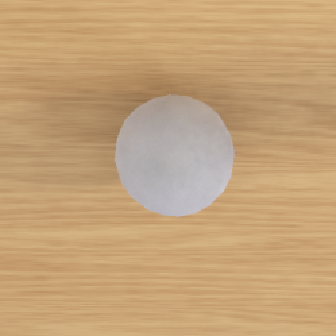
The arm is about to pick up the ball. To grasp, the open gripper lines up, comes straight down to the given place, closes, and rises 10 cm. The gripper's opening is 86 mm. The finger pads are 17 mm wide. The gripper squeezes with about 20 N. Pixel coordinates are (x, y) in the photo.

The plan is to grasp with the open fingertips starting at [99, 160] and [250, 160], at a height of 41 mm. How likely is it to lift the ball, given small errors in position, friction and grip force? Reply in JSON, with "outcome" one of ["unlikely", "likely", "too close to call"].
{"outcome": "likely"}
